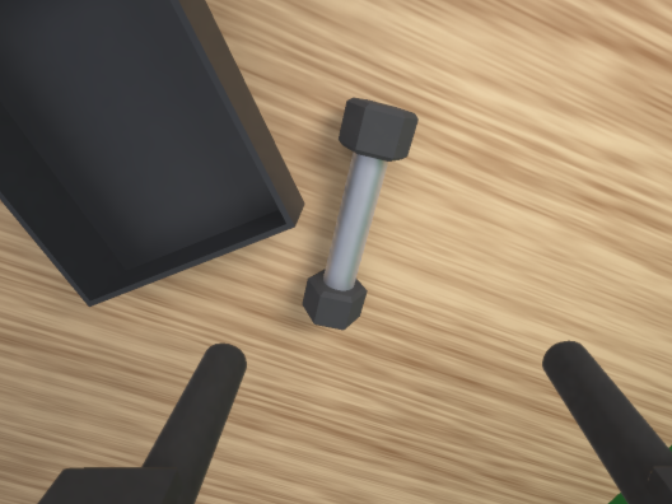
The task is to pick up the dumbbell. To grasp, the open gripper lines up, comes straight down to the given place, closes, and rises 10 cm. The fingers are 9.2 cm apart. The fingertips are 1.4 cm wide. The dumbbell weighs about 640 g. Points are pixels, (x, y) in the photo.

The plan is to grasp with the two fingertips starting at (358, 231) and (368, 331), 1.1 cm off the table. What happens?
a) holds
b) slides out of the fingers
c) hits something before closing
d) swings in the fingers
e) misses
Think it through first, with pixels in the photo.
Way in: a finger hits the dumbbell at (353, 228).
Answer: c
